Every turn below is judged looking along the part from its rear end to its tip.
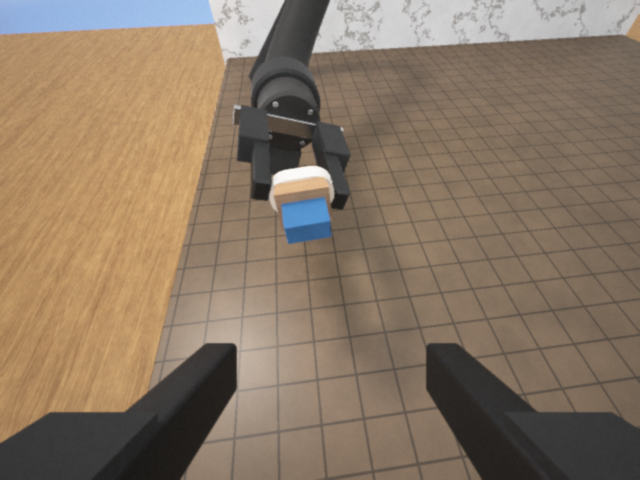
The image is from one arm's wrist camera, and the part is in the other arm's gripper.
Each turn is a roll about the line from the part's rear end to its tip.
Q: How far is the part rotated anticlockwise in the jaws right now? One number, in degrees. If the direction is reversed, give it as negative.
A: -21
